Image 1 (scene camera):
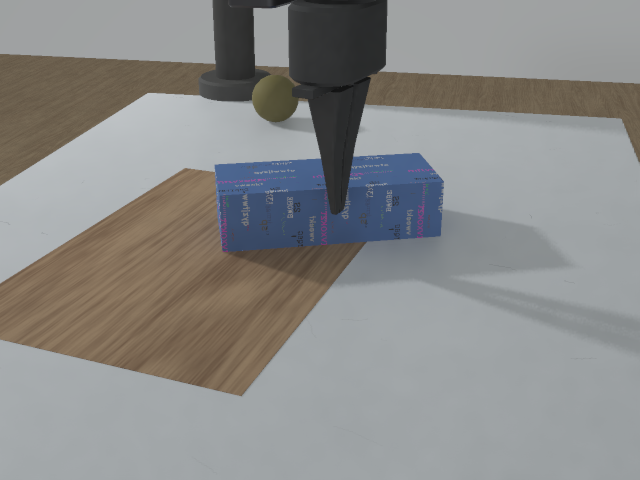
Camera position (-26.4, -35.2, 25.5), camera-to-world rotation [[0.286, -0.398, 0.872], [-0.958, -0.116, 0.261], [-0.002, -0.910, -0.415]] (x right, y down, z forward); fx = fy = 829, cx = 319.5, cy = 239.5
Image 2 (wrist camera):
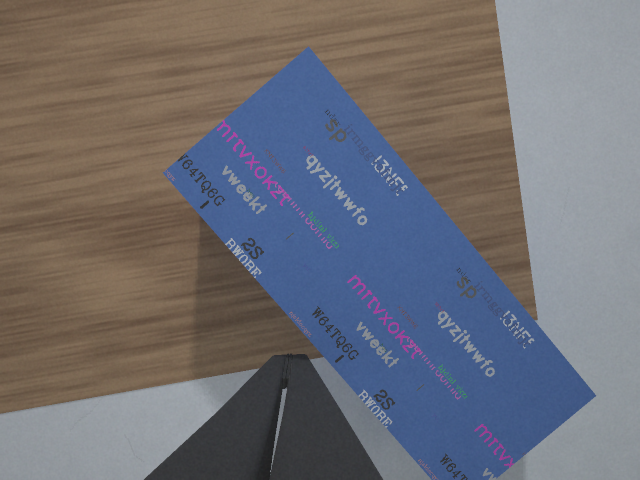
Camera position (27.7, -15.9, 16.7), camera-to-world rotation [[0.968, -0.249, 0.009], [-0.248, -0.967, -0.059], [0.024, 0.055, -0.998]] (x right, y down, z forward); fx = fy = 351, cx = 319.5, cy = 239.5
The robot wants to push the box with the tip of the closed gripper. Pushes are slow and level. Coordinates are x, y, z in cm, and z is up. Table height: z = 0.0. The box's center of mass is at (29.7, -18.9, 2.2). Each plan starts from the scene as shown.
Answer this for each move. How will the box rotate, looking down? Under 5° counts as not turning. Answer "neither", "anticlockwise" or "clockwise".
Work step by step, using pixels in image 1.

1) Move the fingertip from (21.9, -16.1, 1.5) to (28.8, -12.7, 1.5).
Center of mass: (326, 199)
Path: (255, 245) to (245, 203)
Looking along the push, its line passes 5.9 cm left of the center of mass.
Pushing on the left turns it clockwise.
Answer: clockwise

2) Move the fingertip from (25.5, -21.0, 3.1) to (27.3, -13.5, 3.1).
Center of mass: (326, 199)
Path: (337, 212) to (247, 192)
Looking along the push, its line passes 3.6 cm left of the center of mass.
Pushing on the left turns it clockwise.
Answer: clockwise
